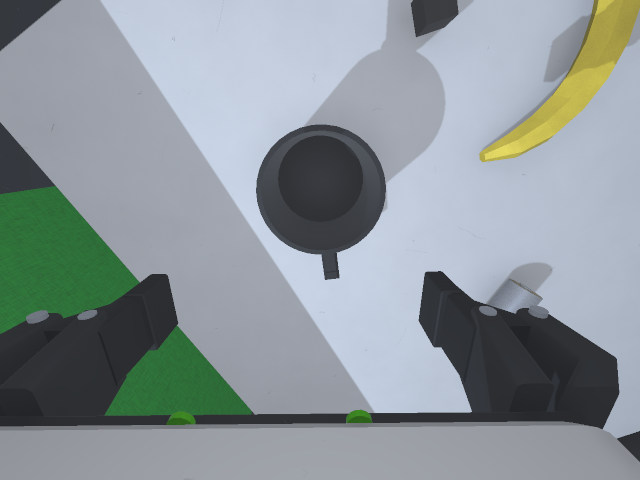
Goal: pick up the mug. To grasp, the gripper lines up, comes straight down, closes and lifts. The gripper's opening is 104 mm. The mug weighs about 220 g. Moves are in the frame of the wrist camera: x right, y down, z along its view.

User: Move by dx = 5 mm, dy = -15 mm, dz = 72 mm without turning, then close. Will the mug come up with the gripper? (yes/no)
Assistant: no
